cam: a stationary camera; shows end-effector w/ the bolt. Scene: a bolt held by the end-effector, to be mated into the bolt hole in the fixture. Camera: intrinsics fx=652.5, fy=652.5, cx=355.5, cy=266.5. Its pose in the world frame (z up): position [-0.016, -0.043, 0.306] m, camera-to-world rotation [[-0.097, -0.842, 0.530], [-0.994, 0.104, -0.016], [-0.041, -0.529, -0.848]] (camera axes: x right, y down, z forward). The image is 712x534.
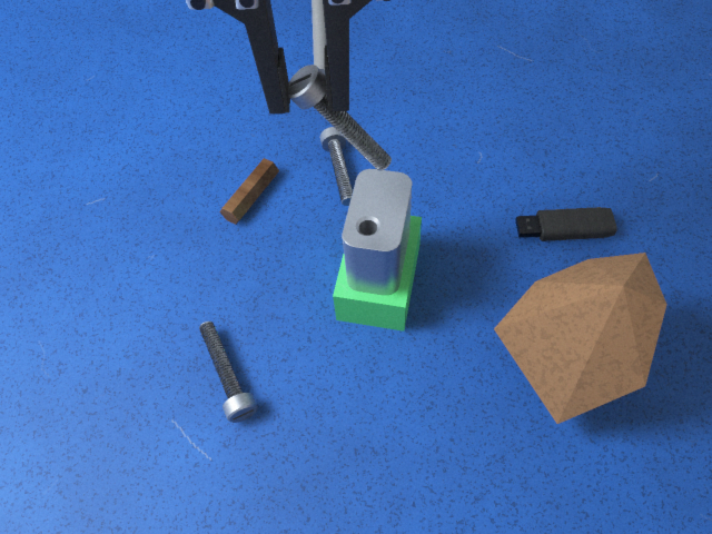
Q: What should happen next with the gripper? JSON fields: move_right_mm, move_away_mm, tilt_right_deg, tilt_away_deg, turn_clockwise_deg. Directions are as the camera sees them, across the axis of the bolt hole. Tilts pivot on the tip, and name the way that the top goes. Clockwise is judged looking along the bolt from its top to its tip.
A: {"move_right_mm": -7.7, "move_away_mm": -10.0, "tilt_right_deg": 35, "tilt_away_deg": -4, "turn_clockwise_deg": 0}

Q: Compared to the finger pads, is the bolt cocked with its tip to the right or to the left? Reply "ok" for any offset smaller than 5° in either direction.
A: Right

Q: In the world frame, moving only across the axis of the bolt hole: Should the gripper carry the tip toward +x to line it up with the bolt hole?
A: No

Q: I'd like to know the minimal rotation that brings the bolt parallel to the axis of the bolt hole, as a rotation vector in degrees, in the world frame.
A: [34, -7, 0]

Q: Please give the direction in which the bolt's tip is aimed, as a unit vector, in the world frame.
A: [-0.11, -0.56, -0.82]

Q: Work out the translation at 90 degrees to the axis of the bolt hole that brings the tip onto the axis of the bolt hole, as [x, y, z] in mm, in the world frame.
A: [-9.2, 8.6, 0.0]

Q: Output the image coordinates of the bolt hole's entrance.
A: (368, 225)

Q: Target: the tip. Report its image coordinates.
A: (384, 163)

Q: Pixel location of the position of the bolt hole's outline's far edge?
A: (367, 218)

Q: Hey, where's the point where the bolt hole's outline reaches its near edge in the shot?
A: (368, 233)

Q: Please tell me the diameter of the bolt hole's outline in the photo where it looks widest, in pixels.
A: 19 px

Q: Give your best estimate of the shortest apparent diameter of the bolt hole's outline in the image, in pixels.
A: 15 px

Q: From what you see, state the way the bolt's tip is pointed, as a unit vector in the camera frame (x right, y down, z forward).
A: [0.60, 0.47, 0.65]

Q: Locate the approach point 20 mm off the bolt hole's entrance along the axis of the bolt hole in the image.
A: (366, 198)

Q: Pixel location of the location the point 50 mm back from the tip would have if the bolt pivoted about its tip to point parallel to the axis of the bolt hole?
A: (383, 70)

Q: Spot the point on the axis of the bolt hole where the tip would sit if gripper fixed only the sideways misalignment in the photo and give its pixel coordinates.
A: (366, 182)

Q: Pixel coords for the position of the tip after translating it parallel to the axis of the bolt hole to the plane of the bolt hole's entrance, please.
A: (384, 207)

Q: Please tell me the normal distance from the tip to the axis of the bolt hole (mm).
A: 12.6 mm
